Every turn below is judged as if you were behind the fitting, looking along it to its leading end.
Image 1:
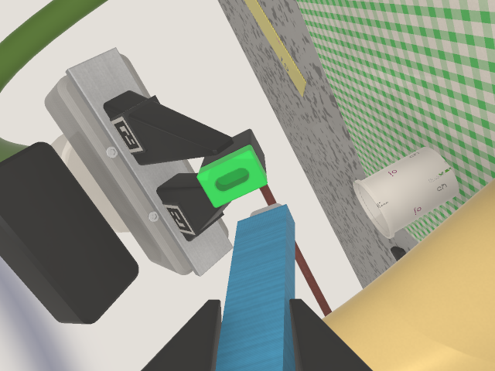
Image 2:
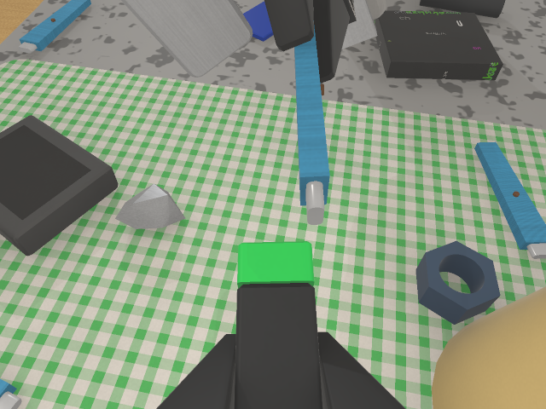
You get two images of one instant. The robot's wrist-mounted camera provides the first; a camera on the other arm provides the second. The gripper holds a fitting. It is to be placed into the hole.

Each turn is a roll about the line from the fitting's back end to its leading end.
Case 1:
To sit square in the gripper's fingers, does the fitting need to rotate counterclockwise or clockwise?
clockwise
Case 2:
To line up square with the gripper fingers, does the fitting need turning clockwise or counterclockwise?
clockwise
